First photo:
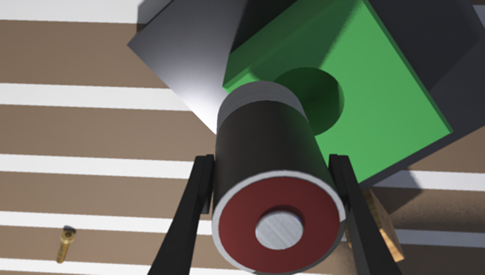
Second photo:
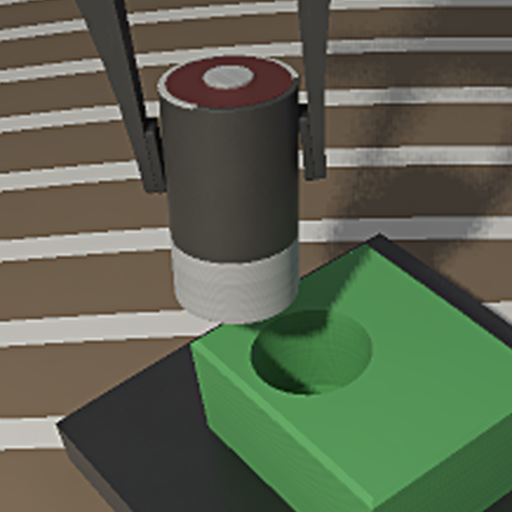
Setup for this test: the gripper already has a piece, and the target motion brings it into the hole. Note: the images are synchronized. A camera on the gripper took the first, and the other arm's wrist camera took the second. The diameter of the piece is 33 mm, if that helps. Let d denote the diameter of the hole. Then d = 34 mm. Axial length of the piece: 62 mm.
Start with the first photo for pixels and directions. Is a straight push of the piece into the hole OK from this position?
No. Swing the piece's back end 5° left and 5° farther from the camera, pivoting on its tip. Move the piece 17.7 mm right and 5.5 mm farther from the camera. Then slide it straight in.
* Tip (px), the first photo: [260, 122]
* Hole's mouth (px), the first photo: [303, 104]
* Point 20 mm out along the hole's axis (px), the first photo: [307, 129]
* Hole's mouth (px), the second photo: [311, 350]
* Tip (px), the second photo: [236, 287]
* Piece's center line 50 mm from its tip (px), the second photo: [230, 120]
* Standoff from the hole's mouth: 21.3 mm
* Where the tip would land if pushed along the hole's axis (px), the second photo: [246, 344]
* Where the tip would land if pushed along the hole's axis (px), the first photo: [261, 96]

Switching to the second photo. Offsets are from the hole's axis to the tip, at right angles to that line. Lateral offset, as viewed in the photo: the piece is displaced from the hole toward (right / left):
Left
